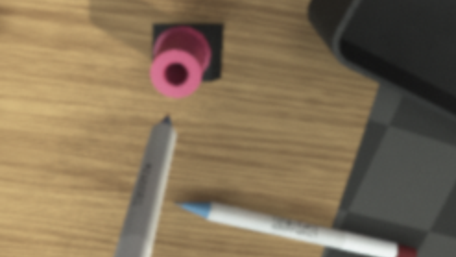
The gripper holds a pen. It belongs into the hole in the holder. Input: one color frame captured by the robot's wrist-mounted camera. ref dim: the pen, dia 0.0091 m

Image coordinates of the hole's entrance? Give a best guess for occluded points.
(175, 74)

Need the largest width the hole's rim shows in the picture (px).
25 px

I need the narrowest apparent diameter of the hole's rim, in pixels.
23 px

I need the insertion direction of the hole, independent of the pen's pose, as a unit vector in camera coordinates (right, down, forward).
[0.06, -0.52, 0.85]

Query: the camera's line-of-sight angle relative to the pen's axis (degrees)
23°

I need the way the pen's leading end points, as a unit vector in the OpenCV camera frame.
[0.04, -0.49, 0.87]

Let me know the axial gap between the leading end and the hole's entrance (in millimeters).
34.4 mm

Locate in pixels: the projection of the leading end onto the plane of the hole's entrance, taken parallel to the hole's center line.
(177, 80)

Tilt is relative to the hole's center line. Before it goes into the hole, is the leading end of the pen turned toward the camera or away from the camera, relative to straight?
away

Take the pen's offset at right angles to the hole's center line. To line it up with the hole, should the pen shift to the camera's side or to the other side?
the camera's side

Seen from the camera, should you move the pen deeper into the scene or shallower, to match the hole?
Shallower
